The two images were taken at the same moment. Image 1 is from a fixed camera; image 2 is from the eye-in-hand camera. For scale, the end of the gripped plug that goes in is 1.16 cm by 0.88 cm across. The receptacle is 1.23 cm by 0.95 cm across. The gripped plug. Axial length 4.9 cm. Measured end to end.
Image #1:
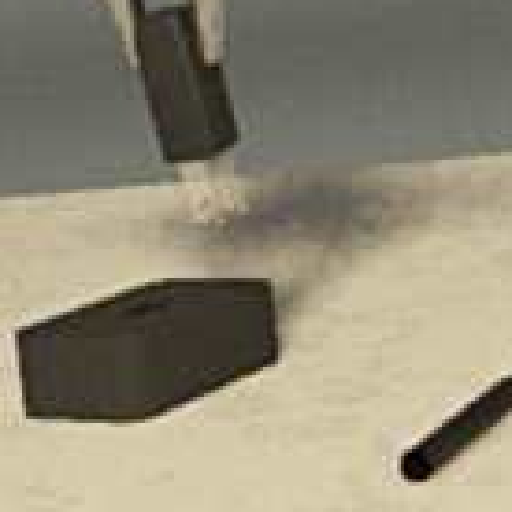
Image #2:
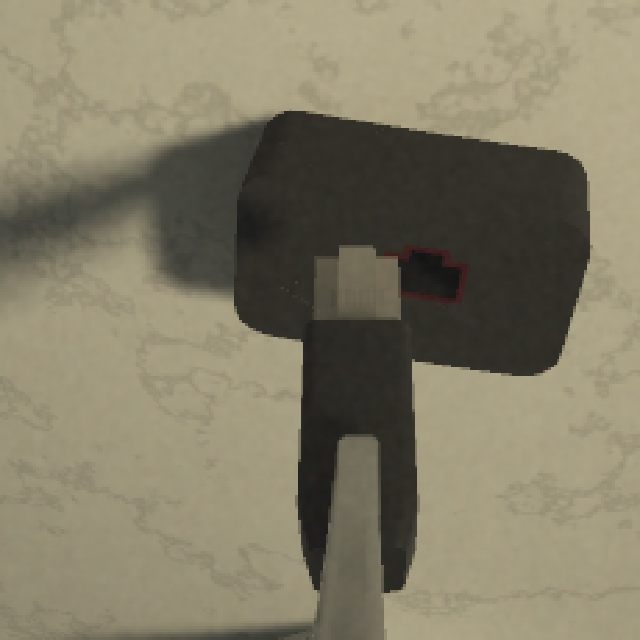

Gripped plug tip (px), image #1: (219, 214)
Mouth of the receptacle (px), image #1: (144, 308)
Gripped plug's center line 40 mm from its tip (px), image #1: (175, 48)
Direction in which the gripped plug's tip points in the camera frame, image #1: [0.23, 0.95, 0.20]
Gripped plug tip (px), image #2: (357, 272)
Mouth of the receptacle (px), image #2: (423, 278)
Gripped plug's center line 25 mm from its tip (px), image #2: (357, 410)
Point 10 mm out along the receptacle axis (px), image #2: (416, 319)
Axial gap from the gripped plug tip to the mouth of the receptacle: 20.0 mm
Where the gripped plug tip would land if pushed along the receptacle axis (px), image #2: (376, 189)
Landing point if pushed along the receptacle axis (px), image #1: (229, 299)
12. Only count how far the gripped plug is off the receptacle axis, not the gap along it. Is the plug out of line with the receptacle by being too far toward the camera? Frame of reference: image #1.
Yes
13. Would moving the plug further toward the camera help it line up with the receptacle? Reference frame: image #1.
No
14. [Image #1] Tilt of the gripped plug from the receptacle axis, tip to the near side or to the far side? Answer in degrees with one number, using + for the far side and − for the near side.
5
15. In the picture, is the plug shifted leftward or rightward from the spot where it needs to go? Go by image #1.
It's shifted rightward.
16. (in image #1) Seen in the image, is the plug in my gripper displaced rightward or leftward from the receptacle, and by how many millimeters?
Rightward, 19.6 mm
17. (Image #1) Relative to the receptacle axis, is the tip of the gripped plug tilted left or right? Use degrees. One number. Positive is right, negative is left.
8
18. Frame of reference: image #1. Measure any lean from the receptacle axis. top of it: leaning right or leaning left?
left
